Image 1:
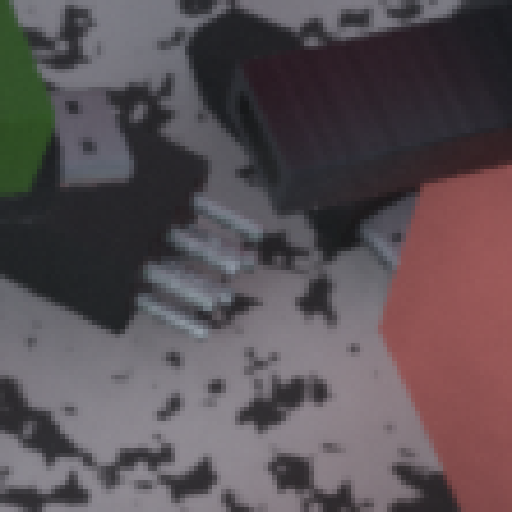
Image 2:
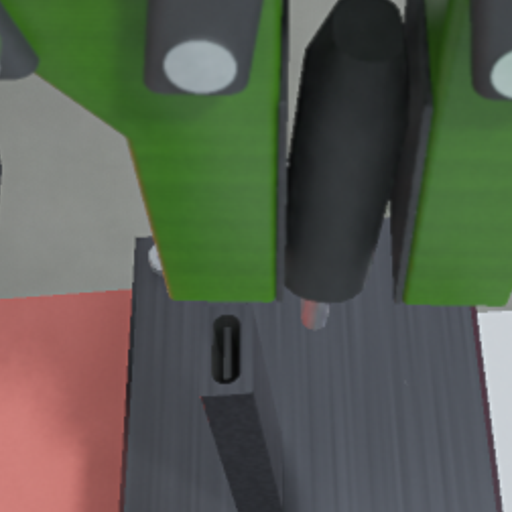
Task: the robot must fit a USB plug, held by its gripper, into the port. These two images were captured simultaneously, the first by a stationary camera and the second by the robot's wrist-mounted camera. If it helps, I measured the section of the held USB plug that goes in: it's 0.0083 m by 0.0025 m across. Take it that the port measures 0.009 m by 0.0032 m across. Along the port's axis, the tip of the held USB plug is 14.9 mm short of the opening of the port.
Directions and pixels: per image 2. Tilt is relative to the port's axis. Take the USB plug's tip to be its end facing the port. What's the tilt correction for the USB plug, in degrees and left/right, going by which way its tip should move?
12° right

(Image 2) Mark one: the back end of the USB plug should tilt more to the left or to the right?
left

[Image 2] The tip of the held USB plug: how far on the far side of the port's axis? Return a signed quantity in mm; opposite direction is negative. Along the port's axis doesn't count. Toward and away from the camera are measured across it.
-5.8

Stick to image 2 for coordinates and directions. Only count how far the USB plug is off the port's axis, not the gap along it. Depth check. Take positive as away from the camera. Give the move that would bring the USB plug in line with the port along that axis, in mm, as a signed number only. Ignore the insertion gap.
+5.8

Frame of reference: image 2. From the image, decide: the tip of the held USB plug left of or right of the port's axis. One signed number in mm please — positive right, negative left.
+10.0

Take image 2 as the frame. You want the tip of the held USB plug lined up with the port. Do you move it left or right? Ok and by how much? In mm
10.0 mm left

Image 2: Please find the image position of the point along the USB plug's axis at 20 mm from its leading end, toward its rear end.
(341, 160)

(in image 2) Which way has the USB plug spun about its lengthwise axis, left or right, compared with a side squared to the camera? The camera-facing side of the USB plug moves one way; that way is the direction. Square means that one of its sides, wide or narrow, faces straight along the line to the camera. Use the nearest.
Right

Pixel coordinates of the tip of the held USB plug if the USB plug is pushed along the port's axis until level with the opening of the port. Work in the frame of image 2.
(325, 373)

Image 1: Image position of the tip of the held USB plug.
(114, 134)

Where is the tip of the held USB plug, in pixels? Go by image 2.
(313, 295)

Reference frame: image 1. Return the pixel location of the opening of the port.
(257, 140)

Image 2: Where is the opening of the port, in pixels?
(226, 348)

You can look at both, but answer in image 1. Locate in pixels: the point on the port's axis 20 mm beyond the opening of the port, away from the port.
(17, 193)

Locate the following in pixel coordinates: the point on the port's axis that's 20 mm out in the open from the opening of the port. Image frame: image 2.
(196, 240)

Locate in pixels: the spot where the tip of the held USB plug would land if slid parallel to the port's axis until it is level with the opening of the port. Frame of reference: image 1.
(298, 93)

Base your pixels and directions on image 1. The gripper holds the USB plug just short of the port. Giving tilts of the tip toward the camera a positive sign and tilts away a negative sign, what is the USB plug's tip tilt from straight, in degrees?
-9°

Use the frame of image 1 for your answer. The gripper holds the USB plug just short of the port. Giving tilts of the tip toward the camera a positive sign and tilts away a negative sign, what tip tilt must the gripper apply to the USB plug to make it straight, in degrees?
+9°
